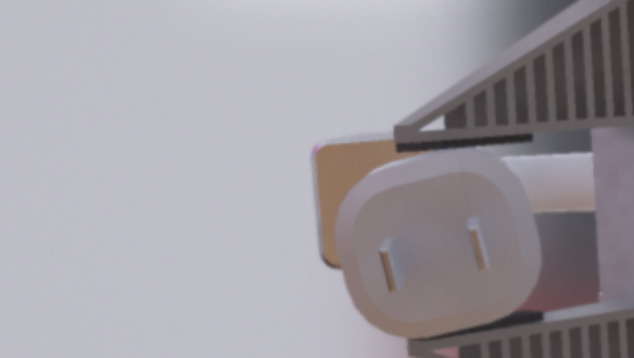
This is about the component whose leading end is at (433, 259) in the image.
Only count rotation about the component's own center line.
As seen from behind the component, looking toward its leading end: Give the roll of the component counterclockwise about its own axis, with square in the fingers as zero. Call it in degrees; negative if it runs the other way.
-11
